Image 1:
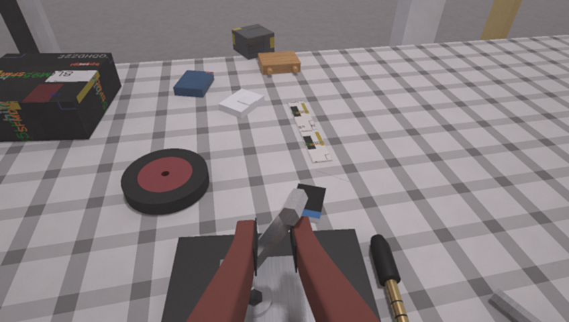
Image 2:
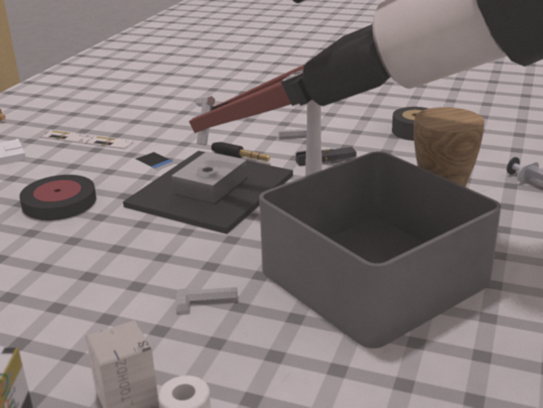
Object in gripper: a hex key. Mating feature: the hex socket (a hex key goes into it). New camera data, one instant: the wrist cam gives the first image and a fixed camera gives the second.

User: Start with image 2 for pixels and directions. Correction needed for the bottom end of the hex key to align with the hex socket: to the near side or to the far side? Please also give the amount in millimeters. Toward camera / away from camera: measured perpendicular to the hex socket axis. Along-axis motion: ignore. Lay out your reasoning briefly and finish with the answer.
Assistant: Image 2: lower end at (201, 144), hex socket at (207, 169)
Image 1: lower end at (250, 263), hex socket at (253, 296)
Let g be the gap along the axis, d the offset away from image 2's camera, and s the offset to the right in image 2
s ≈ -3.2 mm
In image 2 it looks 19.8 mm out along the axis: 0.9 g + 0.43 d = 19.8
In image 1 it looks -0.4 mm across the axis (right is positive): 0.86 d + 0.51 s = -0.4
Solving: g = 21.3 mm, d = 1.4 mm
Answer: near side, 1.4 mm
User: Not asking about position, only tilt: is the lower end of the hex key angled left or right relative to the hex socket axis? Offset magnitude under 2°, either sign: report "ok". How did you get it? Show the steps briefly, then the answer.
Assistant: Lower end at (201, 144)
30 mm back along its center line: (207, 107)
If it were straight, that would be at (198, 108)
The difference has a component of 8.5 px right
At about 1.29 px/mm, that's 8.5 / 1.29 = 6.6 mm
Its tail end leans asin(6.6 / 30) = 13° that way, so its lower end points left
Answer: left
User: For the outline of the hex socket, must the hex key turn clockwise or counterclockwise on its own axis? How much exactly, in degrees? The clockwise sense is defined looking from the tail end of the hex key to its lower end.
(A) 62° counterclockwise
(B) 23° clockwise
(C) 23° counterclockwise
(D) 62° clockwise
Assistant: C
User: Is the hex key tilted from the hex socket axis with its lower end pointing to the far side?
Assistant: no
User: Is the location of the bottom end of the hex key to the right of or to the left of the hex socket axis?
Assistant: left
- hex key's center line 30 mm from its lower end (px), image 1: (285, 219)
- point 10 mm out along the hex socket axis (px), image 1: (252, 285)
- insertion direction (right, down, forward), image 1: [-0.03, 0.77, 0.63]
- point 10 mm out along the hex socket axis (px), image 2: (206, 158)
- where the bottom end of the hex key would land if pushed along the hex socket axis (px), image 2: (203, 169)
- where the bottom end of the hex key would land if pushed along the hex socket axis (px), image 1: (252, 289)
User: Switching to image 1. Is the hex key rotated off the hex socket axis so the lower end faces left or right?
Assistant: left
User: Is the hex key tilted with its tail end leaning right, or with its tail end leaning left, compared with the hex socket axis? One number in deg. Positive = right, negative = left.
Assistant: 31
